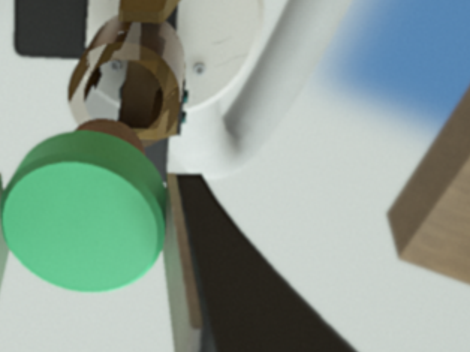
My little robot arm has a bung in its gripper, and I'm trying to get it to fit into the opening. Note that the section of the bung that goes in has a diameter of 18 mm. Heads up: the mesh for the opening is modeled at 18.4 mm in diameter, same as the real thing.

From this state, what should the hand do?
It's lined up and straight, so slide it straight in.
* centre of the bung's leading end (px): (105, 155)
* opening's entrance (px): (123, 99)
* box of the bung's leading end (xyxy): [65, 118, 144, 189]
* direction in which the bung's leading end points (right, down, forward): [0.15, -0.51, 0.85]
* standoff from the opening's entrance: 28 mm
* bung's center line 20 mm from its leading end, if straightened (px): (85, 214)
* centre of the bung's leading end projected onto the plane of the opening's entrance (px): (123, 99)
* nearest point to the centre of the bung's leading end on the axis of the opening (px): (104, 155)
